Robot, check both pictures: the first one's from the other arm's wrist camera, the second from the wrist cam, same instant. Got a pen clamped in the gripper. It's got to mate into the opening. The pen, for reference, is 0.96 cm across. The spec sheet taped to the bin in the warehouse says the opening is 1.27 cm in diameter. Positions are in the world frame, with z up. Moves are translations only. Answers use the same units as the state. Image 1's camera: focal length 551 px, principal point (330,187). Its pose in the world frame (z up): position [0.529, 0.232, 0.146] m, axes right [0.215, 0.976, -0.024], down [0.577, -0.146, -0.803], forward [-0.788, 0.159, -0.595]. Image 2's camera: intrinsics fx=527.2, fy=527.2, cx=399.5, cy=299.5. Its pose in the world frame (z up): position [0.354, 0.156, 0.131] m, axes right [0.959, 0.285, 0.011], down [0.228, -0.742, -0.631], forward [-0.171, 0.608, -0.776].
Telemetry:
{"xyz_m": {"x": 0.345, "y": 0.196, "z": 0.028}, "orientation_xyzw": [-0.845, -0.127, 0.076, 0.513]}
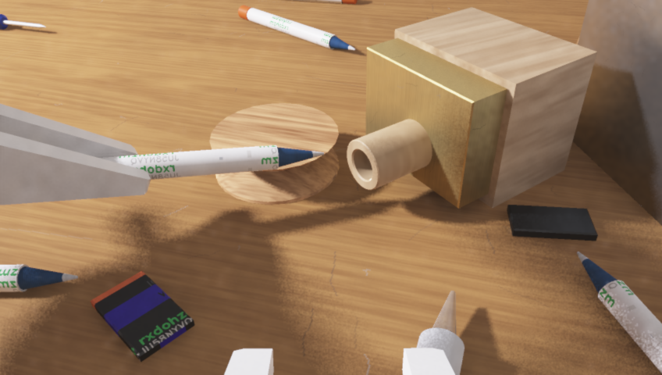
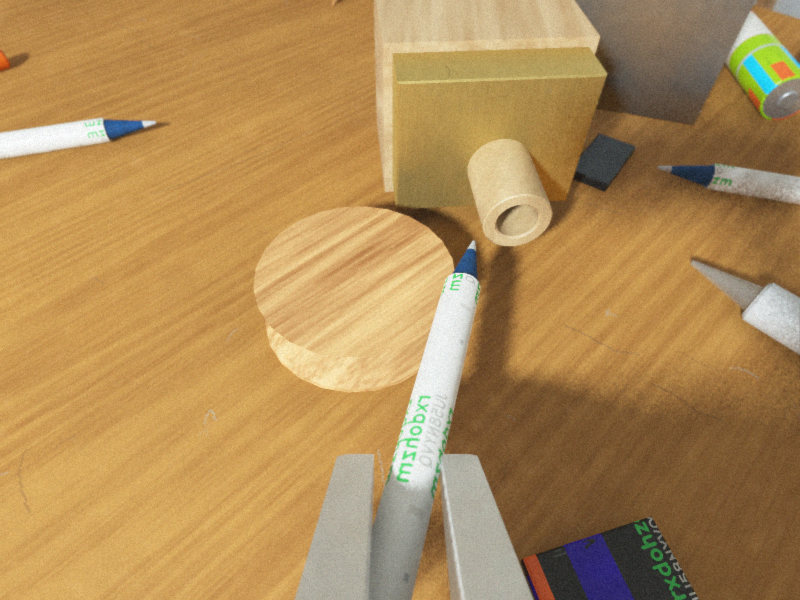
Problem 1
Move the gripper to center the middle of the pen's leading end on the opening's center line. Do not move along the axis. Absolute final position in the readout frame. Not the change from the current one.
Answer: {"x": 0.359, "y": 0.202, "z": 0.027}
